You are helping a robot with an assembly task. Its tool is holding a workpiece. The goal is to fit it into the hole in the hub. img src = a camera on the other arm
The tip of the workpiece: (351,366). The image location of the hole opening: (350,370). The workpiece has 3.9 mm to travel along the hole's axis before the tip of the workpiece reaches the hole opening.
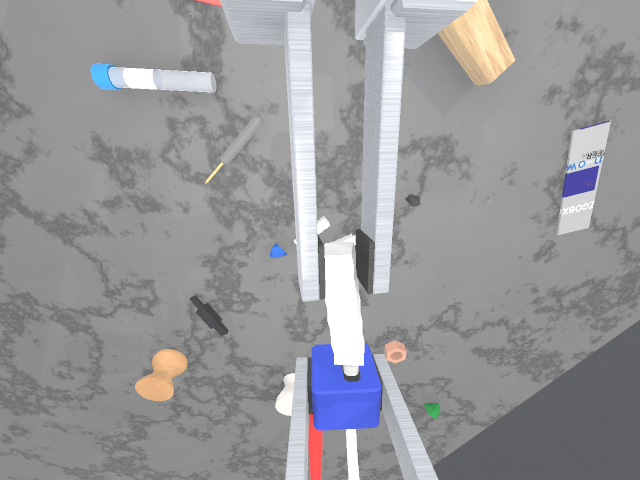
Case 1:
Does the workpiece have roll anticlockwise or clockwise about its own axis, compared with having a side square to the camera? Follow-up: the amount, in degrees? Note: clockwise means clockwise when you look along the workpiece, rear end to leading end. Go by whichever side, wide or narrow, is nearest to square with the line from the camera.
clockwise, 9°
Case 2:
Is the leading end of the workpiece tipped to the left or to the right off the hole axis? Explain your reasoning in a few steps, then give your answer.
Leading end at (351,366)
30 mm back along its center line: (341,286)
If it were straight, that would be at (352,284)
The difference has a component of 10.5 px to the left
At about 3.45 px/mm, that's 10.5 / 3.45 = 3.0 mm
Its rear end leans asin(3.0 / 30) = 6° that way, so its leading end points to the right
Answer: right
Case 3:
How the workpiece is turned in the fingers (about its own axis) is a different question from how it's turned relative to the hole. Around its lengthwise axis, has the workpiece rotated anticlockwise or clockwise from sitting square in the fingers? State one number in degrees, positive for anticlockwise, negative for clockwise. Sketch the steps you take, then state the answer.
Across its leading end, its midline runs from (344,366) to (358,366)
Square in the fingers, that would run from (344,367) to (358,364)
So it's rolled about 19° clockwise
Answer: -19
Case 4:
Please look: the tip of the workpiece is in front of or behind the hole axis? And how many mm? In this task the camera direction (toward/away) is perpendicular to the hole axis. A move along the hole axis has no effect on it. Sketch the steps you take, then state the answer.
Leading end at (351,366), hole at (350,370)
Gap along the axis ≈ 3.9 mm
Pushed straight in, it lands at (351,375)
Its miss has a component of 4.8 px toward the viewer
Scale that way ≈ 2.35 px/mm
Offset = 4.8 / 2.35 = 2.0 mm
Answer: in front, 2.0 mm
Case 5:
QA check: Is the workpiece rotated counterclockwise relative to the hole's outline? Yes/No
No
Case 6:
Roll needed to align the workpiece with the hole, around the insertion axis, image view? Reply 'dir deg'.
ccw 12
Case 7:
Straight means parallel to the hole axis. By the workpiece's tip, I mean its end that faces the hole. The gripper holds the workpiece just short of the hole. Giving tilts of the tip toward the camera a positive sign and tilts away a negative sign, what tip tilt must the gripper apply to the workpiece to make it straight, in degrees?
+3°
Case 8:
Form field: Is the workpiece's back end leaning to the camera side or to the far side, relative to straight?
The back end leans 3° to the camera side.
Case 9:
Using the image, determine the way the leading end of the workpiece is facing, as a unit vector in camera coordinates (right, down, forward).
[0.13, 0.93, 0.33]
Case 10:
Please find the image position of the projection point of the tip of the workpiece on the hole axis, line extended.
(351,361)
